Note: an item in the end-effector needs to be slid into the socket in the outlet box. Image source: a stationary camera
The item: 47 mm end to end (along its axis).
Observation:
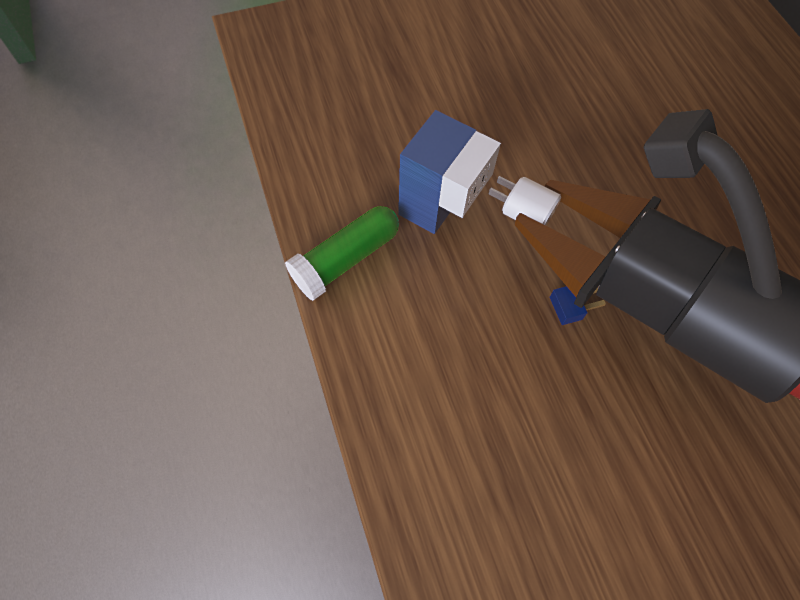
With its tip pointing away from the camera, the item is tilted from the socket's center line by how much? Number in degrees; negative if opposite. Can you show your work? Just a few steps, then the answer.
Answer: If it were straight, the item would be seen about 80° from end-on
It's seen about 80° from end-on
Its tail end leans 80 - 80 = 0°
Answer: 0
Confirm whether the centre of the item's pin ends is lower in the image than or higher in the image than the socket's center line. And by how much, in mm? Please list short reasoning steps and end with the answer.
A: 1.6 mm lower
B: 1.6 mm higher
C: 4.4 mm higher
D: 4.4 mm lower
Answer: Tip at [493, 184], socket at [479, 184]
Gap along the axis ≈ 10.3 mm
Pushed straight in, it lands at [481, 178]
Its miss has a component of 6.2 px up in the image
Scale that way ≈ 1.4 px/mm
Offset = 6.2 / 1.4 = 4.4 mm
Answer: C
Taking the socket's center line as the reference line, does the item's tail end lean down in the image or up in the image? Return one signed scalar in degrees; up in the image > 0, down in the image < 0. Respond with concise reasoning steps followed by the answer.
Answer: Tip at [493, 184]
30 mm back along its center line: [530, 203]
If it were straight, that would be at [530, 203]
The difference has a component of 0.0 px up in the image
At about 1.44 px/mm, that's 0.0 / 1.44 = 0.0 mm
Its tail end leans asin(0.0 / 30) = 0° that way
Answer: 0
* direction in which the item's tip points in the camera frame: [-0.84, -0.49, 0.21]
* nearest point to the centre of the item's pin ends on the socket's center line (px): [491, 190]
